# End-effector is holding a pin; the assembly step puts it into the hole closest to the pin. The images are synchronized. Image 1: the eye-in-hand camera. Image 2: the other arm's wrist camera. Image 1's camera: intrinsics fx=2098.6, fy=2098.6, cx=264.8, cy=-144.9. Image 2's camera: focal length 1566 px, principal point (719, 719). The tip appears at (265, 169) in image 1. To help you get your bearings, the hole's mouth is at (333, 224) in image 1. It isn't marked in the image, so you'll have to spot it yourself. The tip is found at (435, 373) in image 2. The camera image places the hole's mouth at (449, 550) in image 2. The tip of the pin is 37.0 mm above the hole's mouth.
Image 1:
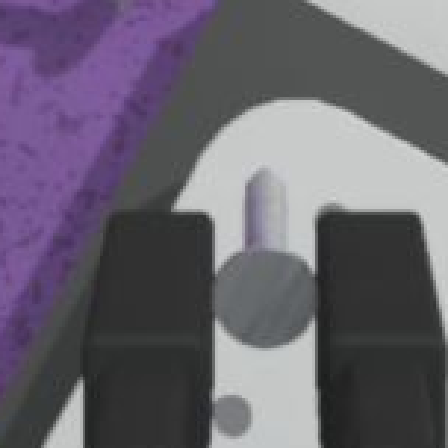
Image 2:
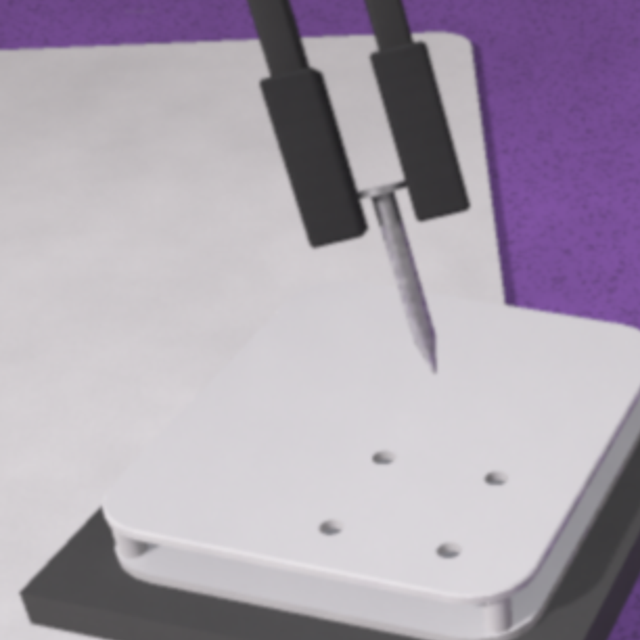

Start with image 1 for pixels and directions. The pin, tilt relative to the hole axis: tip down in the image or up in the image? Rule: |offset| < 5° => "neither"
up
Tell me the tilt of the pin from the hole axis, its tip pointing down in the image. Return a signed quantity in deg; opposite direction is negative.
-23.9
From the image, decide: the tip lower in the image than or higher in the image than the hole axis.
higher
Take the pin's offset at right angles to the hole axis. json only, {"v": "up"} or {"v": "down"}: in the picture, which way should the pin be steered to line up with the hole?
{"v": "down"}
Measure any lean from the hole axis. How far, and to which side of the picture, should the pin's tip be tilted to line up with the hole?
8.5° to the right
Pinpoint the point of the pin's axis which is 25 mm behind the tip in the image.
(265, 281)
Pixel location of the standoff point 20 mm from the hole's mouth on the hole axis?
(305, 215)
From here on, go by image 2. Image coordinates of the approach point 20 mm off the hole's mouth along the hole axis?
(437, 454)
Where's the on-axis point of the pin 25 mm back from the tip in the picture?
(387, 209)
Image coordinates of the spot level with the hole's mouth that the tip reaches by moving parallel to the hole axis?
(457, 560)
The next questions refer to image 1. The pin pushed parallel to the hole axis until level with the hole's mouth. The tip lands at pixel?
(322, 194)
